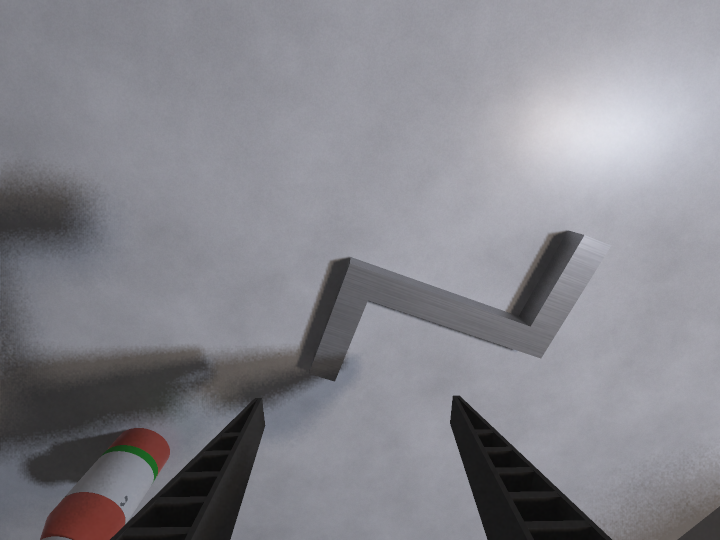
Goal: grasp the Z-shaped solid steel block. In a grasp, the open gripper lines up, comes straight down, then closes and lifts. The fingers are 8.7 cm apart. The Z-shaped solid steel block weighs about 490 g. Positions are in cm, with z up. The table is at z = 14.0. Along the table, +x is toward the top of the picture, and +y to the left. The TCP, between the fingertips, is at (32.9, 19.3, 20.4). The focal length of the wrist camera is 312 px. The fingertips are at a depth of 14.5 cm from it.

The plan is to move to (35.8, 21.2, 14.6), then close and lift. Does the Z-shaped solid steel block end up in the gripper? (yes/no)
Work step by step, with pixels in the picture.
Open fingertips: (255, 303) and (396, 302)
Their height above the table: 0.6 cm
Way in: a finger hits the Z-shaped solid steel block at (403, 312).
Answer: no

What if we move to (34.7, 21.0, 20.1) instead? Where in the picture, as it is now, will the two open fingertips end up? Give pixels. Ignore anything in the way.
(226, 375) and (416, 373)

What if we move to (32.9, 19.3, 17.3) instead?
(279, 370) and (435, 369)

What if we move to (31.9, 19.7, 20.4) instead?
(257, 430) and (440, 428)
